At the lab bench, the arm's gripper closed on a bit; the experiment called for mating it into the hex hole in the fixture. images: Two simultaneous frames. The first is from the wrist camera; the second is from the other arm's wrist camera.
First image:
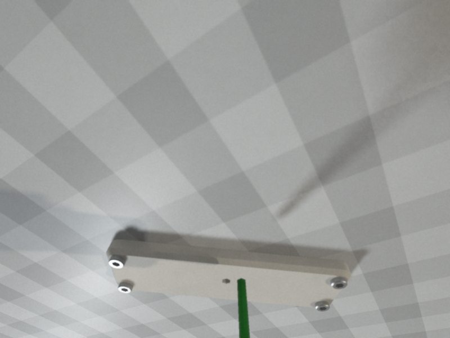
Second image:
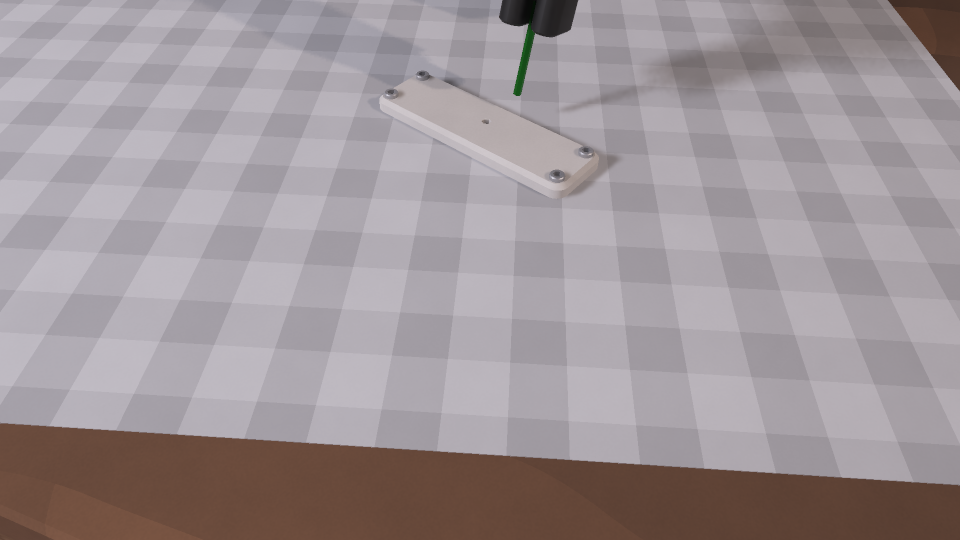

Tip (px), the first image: (241, 281)
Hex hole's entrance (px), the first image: (226, 281)
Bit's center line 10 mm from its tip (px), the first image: (242, 306)
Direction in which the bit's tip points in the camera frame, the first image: [0.02, -0.35, 0.93]
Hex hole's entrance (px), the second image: (486, 121)
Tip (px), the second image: (516, 94)
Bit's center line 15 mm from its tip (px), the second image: (524, 59)
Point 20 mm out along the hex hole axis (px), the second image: (487, 78)
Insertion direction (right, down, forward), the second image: [-0.01, 0.69, 0.72]
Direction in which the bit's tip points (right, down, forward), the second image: [-0.18, 0.81, 0.56]
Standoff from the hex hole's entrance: 7.5 mm
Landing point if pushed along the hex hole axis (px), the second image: (516, 110)
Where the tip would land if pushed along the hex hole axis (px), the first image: (241, 262)

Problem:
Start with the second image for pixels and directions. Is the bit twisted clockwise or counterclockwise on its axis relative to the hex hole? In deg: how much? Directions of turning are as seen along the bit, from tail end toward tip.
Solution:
Unclear from this view: somewhere between 2° counterclockwise and 42° counterclockwise. I'd look again from closer, or from another side.

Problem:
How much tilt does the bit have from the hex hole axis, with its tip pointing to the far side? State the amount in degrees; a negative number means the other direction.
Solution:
-12

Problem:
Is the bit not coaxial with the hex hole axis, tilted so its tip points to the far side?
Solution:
No

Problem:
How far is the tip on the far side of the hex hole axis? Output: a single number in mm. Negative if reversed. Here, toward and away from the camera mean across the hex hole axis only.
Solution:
9.2
